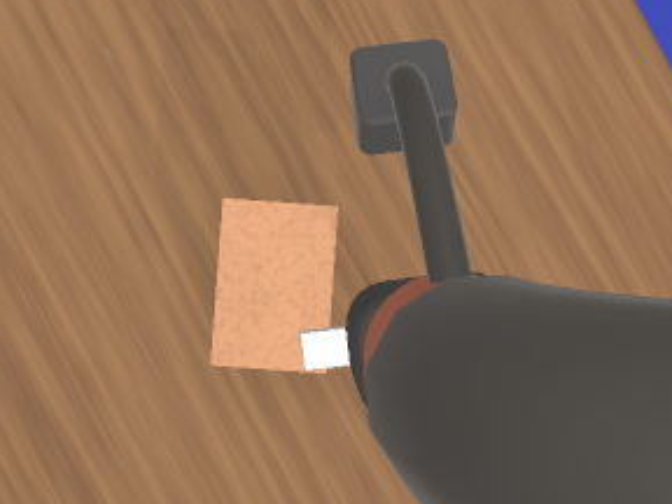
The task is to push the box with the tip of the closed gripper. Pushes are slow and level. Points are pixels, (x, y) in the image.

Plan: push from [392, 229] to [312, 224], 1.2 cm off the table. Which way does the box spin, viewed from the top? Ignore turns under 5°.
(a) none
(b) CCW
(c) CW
b
